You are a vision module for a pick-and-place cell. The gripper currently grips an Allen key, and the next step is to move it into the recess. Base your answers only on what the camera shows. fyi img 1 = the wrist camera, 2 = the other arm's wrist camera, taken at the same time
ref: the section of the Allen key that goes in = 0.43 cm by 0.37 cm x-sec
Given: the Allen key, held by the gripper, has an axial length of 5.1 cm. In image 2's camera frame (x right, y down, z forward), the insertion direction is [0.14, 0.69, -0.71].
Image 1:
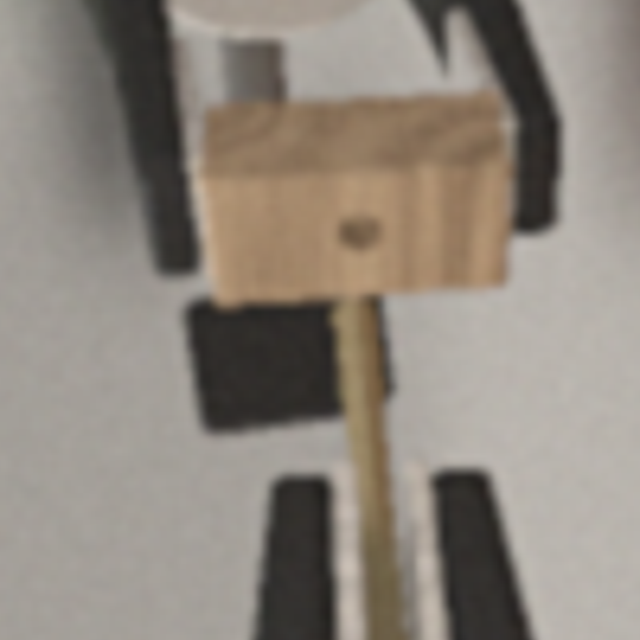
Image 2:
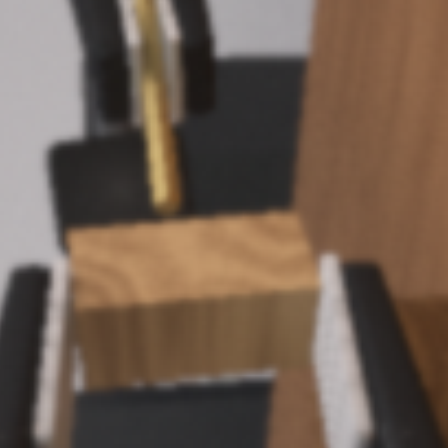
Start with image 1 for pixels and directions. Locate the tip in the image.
[355, 308]
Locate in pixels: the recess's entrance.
[360, 232]
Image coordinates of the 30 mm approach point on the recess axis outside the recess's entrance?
[370, 416]
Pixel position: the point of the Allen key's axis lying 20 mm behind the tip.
[371, 482]
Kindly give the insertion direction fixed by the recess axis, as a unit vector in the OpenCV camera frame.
[-0.04, -0.71, 0.70]
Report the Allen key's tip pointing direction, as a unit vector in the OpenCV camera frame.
[-0.08, -0.88, 0.47]
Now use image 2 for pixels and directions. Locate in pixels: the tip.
[167, 207]
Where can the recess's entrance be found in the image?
[184, 264]
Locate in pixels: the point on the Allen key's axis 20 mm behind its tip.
[156, 104]
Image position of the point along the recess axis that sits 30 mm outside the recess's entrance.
[158, 145]
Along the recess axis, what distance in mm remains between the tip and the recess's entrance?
11.4 mm
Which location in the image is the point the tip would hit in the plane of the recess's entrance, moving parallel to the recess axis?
[178, 256]
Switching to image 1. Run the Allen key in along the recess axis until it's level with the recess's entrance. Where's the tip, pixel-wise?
[352, 245]
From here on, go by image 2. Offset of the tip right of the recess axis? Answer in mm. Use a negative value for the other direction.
-0.6
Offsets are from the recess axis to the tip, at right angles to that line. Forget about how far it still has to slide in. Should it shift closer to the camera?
No
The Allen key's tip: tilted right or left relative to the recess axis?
left
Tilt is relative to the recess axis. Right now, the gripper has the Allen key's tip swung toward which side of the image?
Left
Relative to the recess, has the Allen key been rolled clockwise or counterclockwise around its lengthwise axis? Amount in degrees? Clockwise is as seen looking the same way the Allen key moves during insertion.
Can't tell exactly from this view: probably between 31° clockwise and 10° counterclockwise. I'd look again from closer, or from another side.
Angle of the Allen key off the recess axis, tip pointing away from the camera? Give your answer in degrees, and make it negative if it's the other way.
16
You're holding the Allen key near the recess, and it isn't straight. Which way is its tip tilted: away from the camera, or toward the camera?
away
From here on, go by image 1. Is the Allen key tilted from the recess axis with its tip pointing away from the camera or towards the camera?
towards
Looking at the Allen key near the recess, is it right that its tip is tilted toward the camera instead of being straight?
Yes
